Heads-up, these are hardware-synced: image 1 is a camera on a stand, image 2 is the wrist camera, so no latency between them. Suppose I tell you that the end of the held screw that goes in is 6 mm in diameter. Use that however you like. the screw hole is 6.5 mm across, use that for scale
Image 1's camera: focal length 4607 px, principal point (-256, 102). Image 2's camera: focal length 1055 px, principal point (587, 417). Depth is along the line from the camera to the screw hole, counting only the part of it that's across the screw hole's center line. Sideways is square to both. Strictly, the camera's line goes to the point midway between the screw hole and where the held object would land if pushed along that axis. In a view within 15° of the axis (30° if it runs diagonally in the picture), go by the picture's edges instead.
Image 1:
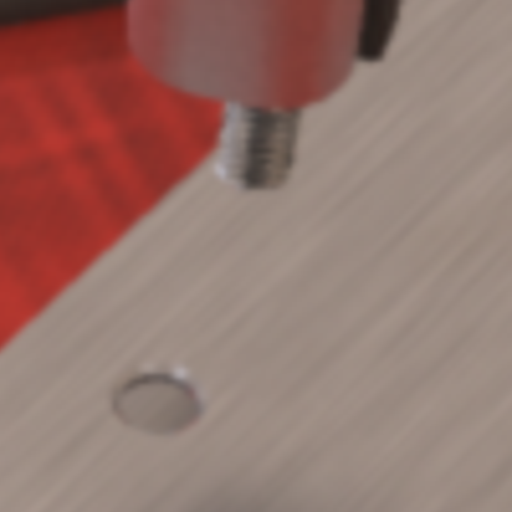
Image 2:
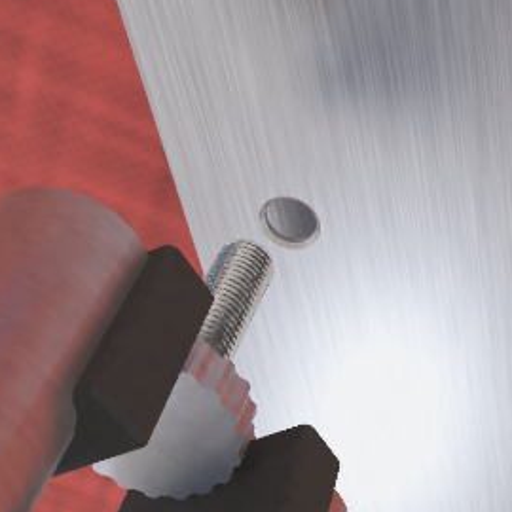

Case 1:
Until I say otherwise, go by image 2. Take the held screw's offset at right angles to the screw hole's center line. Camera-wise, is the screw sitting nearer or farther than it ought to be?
nearer
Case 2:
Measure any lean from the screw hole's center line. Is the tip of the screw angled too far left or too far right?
Too far right
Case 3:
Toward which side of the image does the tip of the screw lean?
Right
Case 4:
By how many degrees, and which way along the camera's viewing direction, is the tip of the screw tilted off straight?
5° away from the camera
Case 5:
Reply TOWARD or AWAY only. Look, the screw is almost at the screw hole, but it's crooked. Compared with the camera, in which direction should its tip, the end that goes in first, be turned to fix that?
TOWARD
